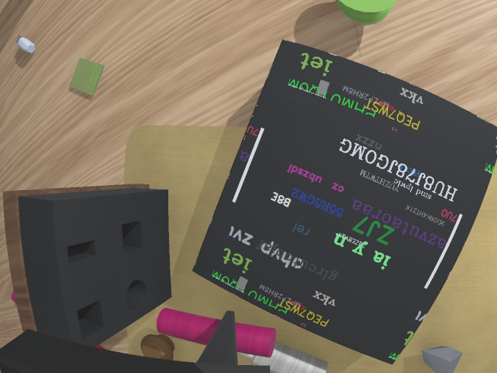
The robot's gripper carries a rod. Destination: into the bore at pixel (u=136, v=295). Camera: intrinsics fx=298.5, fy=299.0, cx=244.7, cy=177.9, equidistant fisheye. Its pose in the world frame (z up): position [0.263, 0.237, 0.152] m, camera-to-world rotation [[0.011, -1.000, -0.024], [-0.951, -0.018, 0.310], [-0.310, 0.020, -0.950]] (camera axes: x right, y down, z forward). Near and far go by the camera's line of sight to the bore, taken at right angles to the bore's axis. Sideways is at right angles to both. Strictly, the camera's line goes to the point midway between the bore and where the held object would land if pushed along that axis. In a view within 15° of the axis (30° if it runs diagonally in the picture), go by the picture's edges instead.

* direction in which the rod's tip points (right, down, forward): [-0.95, -0.02, 0.31]

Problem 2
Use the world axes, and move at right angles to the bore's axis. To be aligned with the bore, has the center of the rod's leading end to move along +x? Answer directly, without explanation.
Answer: yes
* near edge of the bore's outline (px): (127, 291)
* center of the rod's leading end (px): (163, 320)

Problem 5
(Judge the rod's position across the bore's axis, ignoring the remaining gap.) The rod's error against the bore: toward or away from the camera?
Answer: Away

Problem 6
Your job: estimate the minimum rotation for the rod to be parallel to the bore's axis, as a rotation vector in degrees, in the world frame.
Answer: [0, 0, 0]
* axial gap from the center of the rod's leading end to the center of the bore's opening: 2.6 mm
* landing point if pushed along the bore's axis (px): (159, 319)

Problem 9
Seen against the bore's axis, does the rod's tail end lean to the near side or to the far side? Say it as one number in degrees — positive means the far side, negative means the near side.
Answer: 0

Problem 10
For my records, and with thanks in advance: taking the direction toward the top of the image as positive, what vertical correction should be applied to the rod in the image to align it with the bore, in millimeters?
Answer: +9.0 mm

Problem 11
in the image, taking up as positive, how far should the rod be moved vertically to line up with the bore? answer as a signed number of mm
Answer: +9.0 mm
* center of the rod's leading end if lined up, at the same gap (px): (141, 296)
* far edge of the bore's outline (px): (145, 298)
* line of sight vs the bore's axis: 54°
